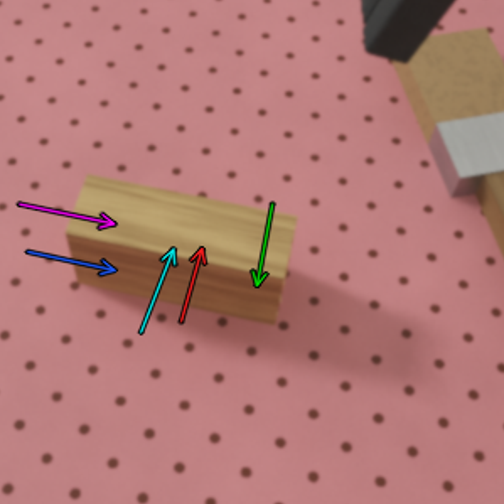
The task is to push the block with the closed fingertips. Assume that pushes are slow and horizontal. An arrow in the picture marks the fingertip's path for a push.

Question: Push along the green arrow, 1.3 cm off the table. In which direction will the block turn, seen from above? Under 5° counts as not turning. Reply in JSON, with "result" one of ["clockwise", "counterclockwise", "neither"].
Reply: {"result": "clockwise"}
